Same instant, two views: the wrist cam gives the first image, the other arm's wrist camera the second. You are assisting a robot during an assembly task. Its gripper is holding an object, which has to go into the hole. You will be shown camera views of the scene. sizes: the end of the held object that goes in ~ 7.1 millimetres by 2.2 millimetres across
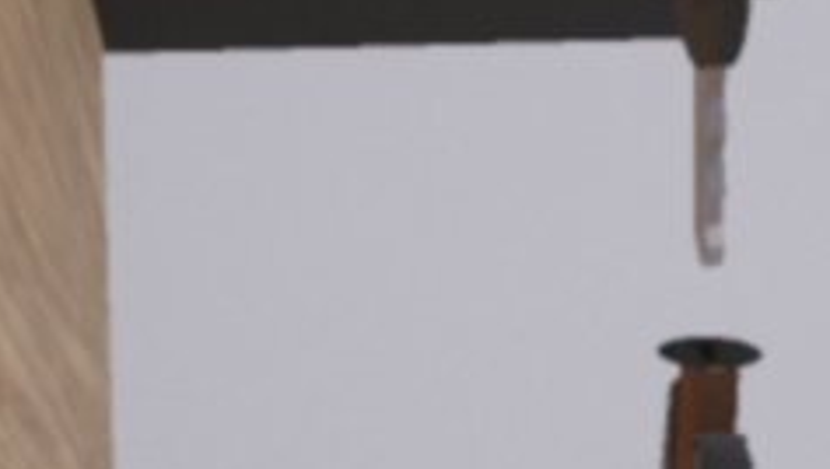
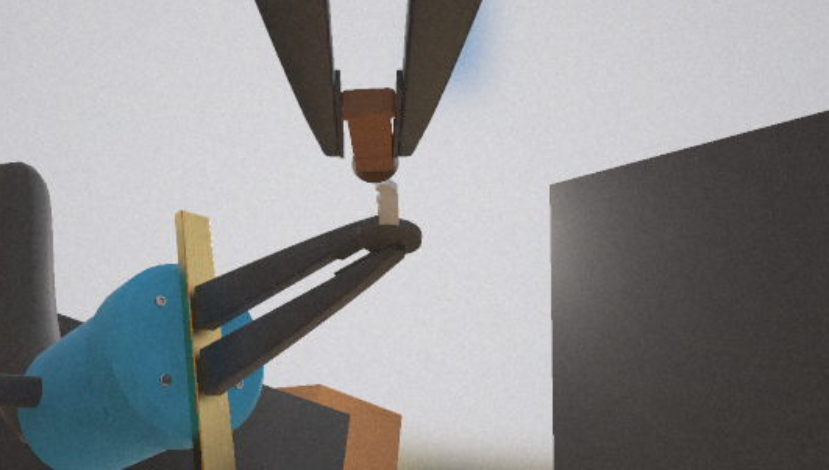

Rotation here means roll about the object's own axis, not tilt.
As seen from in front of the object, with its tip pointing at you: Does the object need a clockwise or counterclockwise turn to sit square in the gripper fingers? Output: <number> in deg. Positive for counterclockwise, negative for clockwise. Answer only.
+16
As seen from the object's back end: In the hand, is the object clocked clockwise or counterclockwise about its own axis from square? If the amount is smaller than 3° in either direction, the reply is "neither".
Counterclockwise
